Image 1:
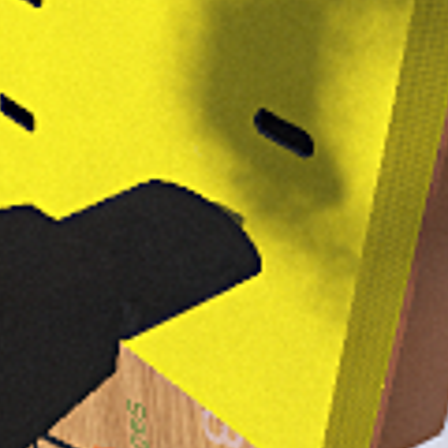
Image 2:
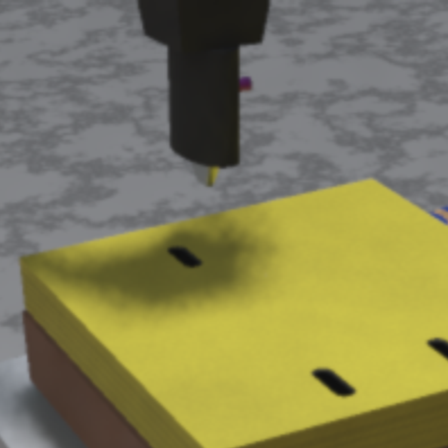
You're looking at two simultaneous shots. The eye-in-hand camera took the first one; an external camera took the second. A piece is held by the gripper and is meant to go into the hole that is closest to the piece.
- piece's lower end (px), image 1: [229, 213]
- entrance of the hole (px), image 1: [283, 133]
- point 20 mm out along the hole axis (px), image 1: [160, 174]
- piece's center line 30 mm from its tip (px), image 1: [38, 302]
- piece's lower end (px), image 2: [204, 183]
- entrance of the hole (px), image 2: [184, 256]
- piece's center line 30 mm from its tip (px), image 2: [202, 7]
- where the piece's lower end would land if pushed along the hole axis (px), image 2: [207, 242]
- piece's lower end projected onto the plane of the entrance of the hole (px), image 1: [296, 188]
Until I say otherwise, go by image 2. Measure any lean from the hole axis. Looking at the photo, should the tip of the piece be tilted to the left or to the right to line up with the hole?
To the right.
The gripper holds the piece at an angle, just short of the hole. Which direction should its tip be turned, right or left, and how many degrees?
Right, 2 degrees
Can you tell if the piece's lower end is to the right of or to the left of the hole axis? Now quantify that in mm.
right, 4.2 mm
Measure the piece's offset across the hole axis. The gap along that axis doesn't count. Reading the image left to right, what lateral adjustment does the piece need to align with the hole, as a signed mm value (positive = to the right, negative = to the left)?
-4.2 mm
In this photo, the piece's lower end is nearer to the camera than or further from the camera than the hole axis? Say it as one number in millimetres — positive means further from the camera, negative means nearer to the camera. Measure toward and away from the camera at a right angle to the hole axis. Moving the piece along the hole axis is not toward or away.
5.8
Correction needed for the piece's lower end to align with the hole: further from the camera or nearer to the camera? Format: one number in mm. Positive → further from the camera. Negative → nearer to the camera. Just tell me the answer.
-5.8
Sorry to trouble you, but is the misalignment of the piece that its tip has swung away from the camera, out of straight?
No
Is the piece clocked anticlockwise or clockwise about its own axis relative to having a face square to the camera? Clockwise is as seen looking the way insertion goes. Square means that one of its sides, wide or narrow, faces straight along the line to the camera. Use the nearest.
anticlockwise
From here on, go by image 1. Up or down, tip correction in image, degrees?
Down 4°
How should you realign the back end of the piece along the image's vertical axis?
Tilt it up
